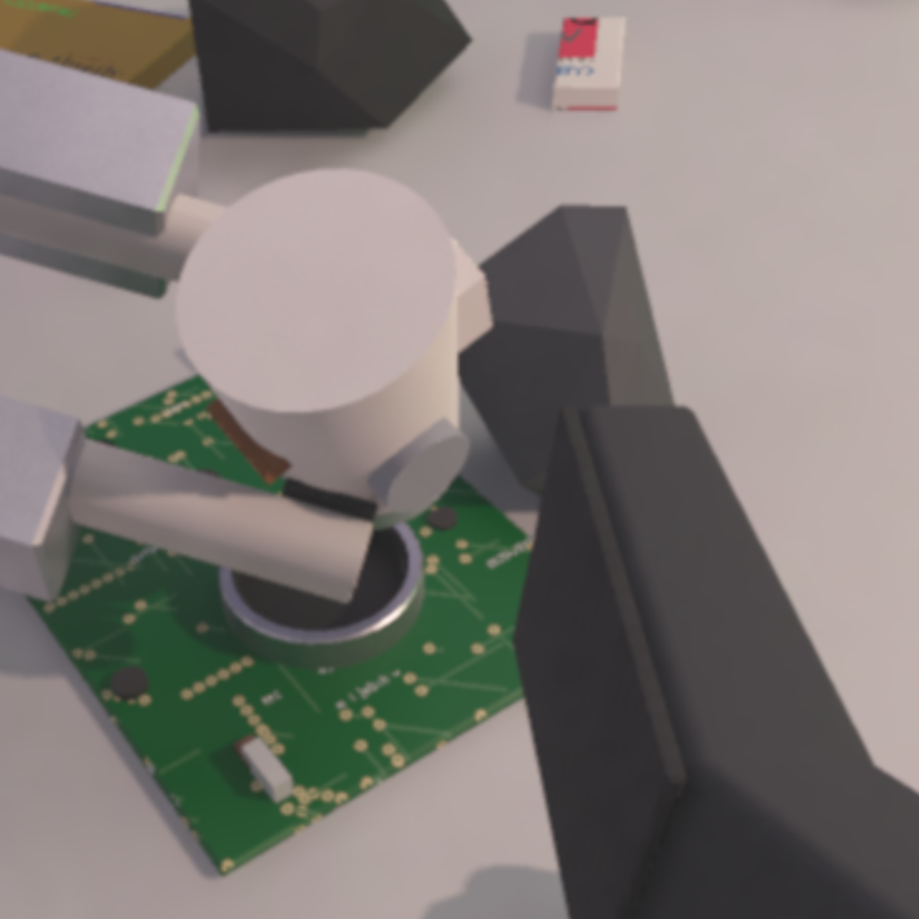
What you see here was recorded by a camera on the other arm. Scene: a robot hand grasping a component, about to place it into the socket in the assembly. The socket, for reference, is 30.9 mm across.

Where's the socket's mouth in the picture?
(319, 563)

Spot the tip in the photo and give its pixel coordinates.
(374, 459)

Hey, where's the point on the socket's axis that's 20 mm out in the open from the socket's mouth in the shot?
(312, 484)

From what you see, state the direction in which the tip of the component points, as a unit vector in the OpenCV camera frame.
[0.25, 0.38, 0.89]

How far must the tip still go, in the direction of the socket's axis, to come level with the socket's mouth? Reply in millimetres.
25.0 mm

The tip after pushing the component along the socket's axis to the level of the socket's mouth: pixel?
(378, 559)

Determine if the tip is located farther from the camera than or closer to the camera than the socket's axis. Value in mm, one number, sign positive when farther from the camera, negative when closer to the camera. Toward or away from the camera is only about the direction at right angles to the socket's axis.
-0.2

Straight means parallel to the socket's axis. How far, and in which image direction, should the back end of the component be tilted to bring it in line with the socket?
9° to the right

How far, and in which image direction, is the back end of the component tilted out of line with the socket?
9° to the left

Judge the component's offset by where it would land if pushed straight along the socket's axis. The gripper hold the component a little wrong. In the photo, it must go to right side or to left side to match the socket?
Left side

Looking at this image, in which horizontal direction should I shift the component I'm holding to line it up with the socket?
To the left.

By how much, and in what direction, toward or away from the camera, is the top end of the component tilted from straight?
20° toward the camera
